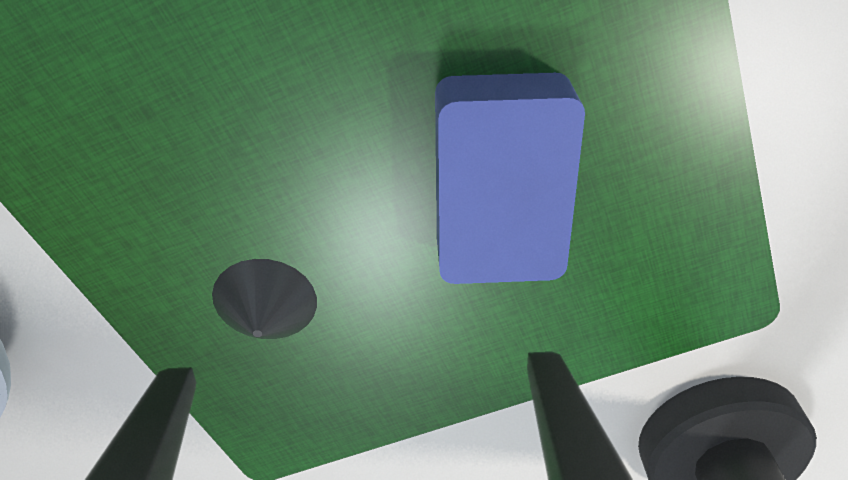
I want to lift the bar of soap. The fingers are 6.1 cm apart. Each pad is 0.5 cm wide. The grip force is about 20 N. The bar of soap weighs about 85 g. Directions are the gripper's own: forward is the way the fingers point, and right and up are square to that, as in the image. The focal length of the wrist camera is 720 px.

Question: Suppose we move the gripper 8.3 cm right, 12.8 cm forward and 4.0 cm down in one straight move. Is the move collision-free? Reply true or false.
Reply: true

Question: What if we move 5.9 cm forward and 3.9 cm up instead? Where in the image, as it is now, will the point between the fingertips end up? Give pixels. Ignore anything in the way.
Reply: [357, 48]

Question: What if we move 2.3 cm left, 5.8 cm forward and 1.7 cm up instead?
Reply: [265, 144]

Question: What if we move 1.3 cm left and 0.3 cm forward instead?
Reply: [290, 359]

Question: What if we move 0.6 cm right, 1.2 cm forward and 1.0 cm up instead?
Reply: [391, 283]

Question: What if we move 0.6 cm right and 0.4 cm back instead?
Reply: [392, 381]

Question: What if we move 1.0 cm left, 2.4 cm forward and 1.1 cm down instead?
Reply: [321, 329]

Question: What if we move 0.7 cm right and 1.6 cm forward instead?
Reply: [400, 311]

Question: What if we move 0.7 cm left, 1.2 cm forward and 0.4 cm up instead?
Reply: [327, 312]
